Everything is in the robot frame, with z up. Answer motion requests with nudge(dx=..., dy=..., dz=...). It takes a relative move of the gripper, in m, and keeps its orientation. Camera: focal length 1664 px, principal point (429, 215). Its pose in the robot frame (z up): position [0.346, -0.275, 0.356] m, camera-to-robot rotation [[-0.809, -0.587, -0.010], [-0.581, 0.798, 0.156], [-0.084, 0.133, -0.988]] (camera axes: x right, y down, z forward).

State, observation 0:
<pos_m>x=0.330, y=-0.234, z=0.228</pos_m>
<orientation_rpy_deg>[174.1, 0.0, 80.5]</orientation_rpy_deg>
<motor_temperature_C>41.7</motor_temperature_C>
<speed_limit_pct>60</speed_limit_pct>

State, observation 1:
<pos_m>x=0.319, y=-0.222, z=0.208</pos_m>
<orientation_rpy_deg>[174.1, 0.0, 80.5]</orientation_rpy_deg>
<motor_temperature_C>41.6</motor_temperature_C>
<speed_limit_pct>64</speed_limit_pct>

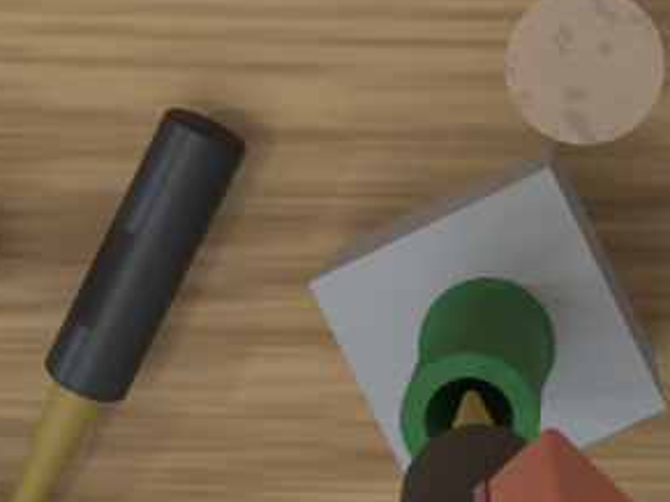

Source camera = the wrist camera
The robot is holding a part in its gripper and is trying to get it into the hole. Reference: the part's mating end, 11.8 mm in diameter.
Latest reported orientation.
[174.1, 0.0, 80.5]

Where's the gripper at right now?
x=0.319, y=-0.222, z=0.208

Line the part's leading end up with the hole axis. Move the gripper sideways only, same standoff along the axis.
nudge(dx=-0.002, dy=0.004, dz=0.000)
